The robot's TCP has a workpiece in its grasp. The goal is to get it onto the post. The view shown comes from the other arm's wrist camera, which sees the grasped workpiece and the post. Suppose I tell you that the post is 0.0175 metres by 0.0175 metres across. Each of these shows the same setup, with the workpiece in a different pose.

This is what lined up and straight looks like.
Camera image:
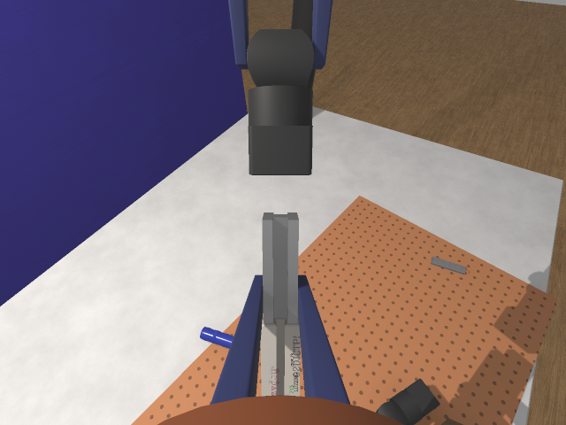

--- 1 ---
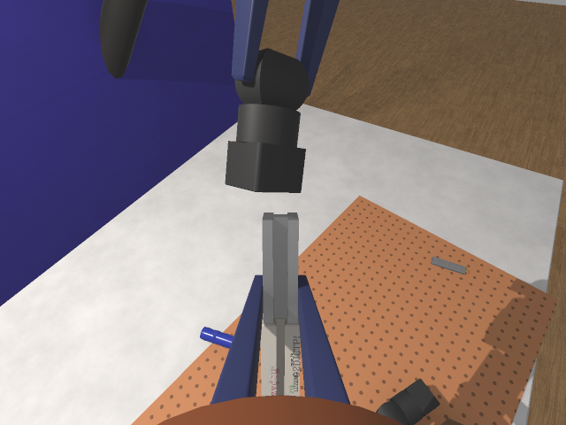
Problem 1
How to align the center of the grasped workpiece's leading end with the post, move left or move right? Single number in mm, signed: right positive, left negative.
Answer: +8.8
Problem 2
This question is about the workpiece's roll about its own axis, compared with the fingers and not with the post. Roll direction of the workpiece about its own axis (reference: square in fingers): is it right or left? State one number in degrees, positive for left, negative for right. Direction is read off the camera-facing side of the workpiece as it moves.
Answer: 0
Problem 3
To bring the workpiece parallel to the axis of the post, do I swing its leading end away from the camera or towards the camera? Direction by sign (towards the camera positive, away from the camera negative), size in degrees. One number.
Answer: -2
